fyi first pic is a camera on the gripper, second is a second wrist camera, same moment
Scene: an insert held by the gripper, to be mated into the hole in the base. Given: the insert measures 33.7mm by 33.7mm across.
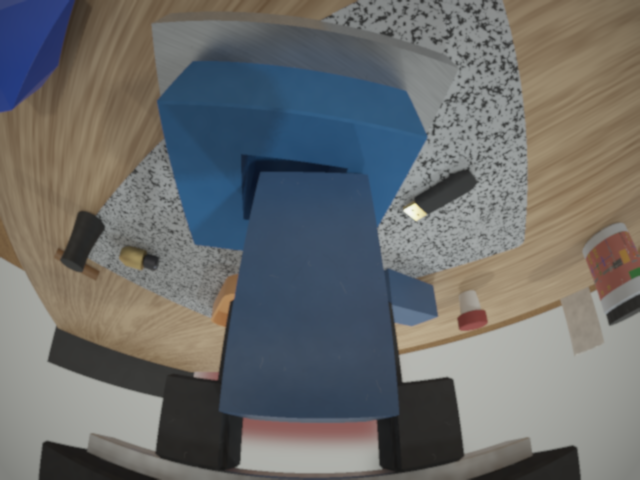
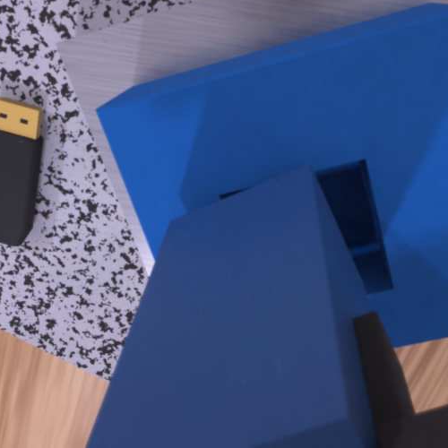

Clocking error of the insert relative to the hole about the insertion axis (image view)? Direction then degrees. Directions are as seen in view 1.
CCW 8.7 deg
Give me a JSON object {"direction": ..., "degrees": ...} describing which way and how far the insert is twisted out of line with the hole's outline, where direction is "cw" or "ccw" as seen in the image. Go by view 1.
{"direction": "ccw", "degrees": 8.7}
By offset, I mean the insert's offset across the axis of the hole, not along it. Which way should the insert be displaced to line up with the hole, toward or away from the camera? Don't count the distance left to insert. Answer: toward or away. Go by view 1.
toward
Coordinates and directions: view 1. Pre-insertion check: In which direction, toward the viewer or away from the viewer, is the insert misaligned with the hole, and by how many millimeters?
Away from the viewer, 2.2 mm
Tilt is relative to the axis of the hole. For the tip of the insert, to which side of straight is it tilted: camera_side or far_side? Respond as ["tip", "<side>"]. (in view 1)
["tip", "far_side"]
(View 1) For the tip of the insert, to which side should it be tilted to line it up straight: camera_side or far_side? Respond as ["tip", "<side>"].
["tip", "camera_side"]
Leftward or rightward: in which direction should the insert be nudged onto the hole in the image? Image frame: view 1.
Leftward
